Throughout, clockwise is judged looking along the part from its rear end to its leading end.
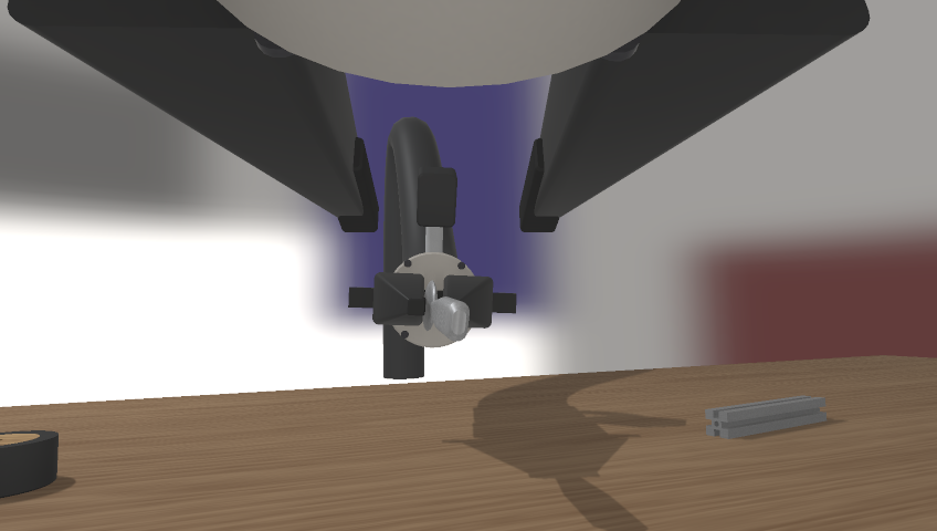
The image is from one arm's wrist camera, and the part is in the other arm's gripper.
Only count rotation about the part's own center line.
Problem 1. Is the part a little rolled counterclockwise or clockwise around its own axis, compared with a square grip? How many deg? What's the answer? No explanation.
counterclockwise, 4°
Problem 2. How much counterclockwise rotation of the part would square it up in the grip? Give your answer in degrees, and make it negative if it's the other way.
-4
